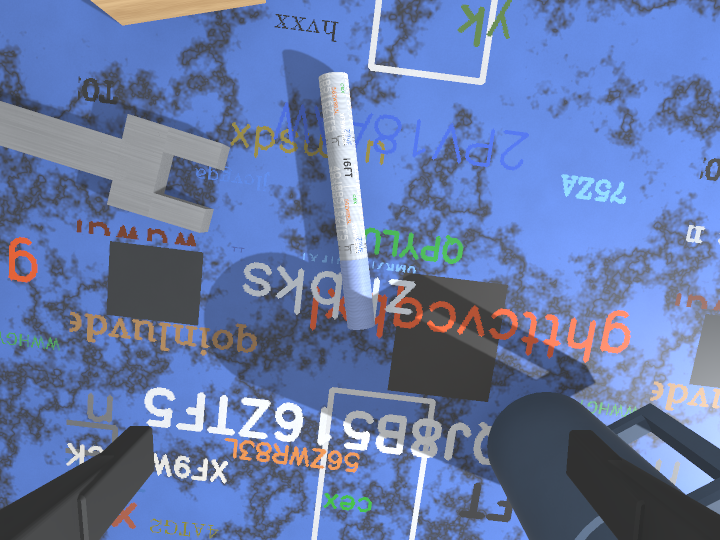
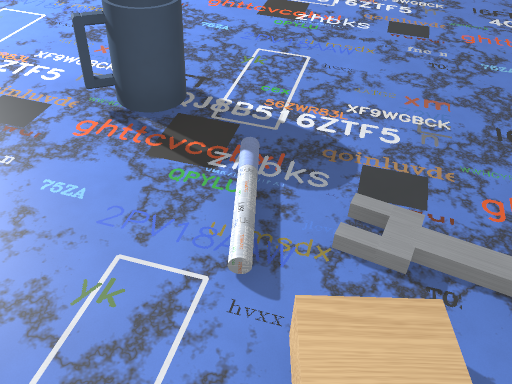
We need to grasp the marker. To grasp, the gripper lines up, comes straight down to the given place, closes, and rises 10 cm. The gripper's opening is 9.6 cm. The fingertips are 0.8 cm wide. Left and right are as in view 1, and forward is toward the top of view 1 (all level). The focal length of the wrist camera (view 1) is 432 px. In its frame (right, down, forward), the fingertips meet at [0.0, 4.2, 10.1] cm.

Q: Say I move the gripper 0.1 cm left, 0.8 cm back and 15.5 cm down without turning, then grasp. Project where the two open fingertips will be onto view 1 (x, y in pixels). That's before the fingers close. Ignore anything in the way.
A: [276, 319] and [438, 321]

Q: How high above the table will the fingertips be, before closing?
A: 0.6 cm

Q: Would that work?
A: Yes.

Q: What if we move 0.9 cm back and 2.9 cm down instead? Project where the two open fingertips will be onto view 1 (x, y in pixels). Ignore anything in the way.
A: [201, 423] and [519, 425]

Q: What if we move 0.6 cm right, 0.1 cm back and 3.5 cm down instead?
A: [227, 389] and [533, 392]
